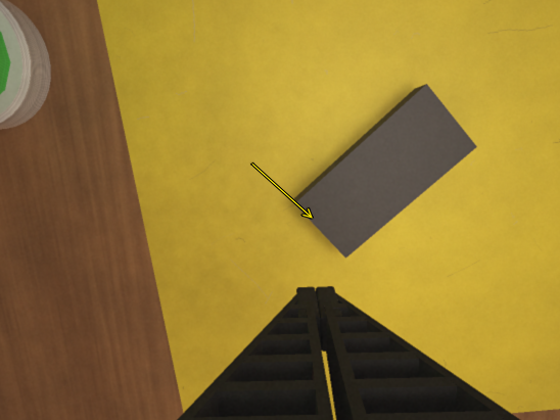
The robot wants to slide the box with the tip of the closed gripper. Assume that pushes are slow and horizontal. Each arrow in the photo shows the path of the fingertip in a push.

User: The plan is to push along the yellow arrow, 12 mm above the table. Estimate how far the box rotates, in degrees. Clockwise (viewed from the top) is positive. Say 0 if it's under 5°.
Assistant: -20
